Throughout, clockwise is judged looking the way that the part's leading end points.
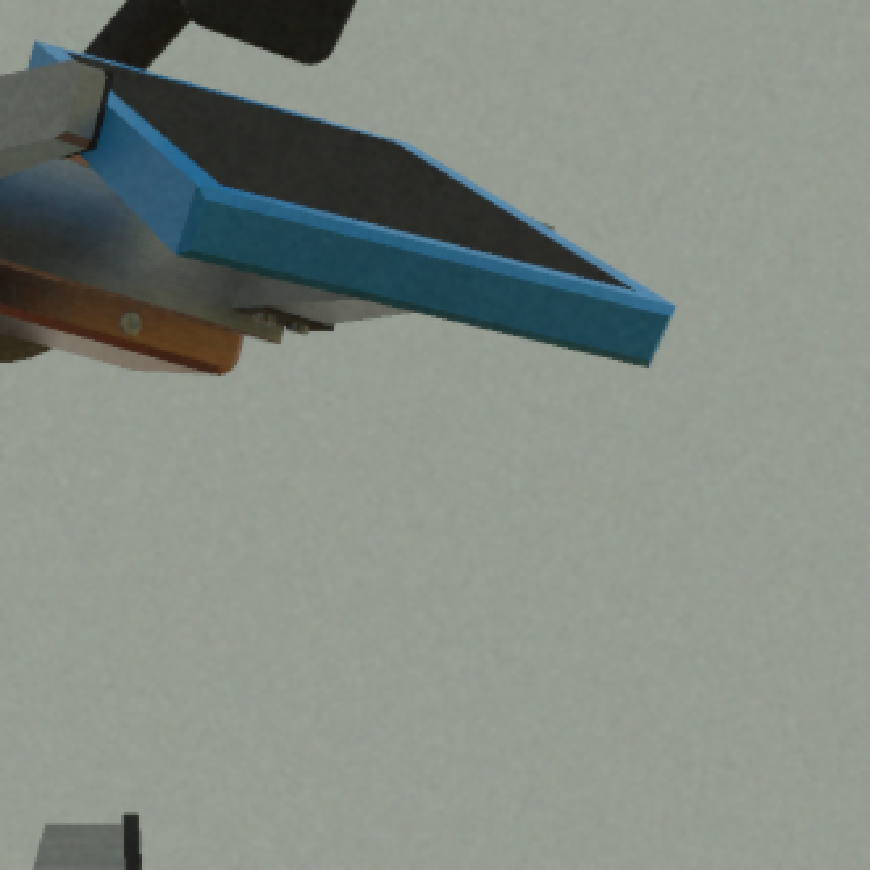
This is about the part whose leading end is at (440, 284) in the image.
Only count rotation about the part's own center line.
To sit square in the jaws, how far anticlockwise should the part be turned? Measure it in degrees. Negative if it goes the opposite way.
3
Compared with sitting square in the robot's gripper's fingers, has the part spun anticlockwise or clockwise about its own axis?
clockwise
